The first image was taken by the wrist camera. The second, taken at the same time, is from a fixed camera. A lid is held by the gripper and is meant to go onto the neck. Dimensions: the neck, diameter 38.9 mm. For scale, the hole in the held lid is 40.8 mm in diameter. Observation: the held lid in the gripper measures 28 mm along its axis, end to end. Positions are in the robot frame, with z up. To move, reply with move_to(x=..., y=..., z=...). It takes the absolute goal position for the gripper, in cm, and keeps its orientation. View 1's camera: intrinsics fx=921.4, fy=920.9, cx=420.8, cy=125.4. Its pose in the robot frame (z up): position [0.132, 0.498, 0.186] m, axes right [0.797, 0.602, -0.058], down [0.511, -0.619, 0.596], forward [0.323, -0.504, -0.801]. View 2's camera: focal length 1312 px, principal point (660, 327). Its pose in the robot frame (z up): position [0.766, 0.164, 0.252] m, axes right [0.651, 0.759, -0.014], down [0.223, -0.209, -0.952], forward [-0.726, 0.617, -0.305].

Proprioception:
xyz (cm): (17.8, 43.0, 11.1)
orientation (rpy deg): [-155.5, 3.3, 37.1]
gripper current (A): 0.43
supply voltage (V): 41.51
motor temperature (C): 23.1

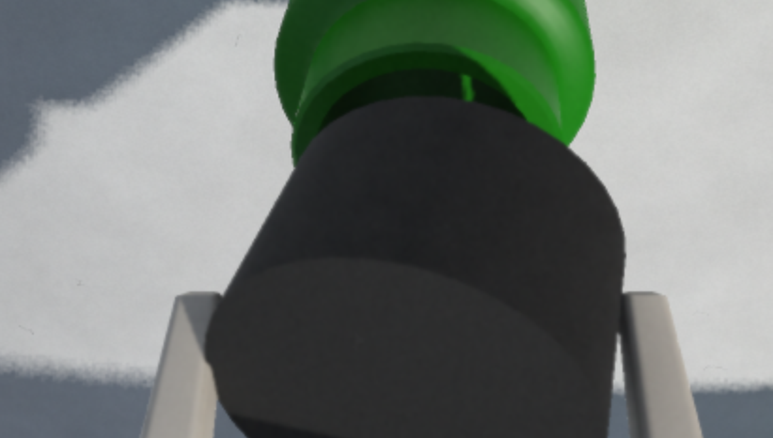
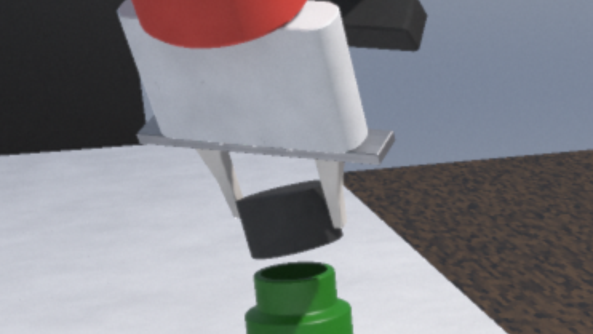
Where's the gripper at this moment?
(17.8, 43.0, 11.1)

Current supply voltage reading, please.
41.51 V
